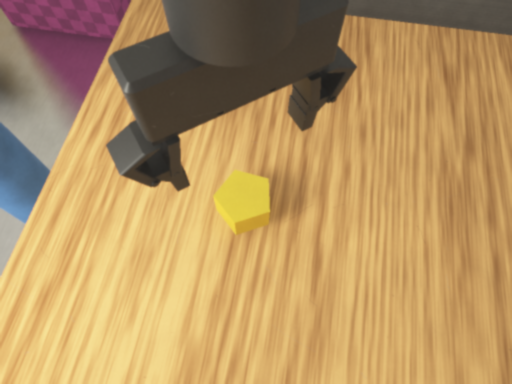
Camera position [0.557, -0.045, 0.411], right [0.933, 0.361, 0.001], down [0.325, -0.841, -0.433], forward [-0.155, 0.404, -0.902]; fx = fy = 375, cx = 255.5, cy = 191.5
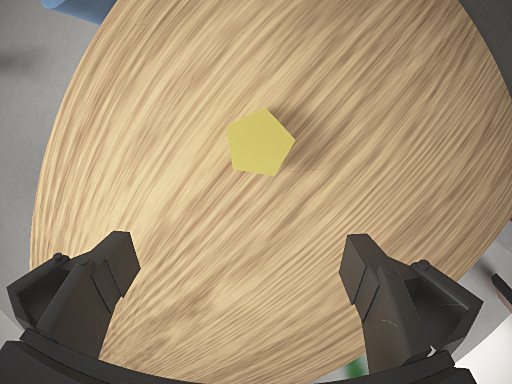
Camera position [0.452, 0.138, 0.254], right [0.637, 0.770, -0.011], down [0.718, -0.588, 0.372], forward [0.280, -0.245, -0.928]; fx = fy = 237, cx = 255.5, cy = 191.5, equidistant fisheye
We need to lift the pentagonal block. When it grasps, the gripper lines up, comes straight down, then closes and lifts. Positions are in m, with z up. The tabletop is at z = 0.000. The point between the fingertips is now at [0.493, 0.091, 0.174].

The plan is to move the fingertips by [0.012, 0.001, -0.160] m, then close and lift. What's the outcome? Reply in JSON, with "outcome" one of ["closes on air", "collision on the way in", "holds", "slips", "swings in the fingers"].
{"outcome": "holds"}
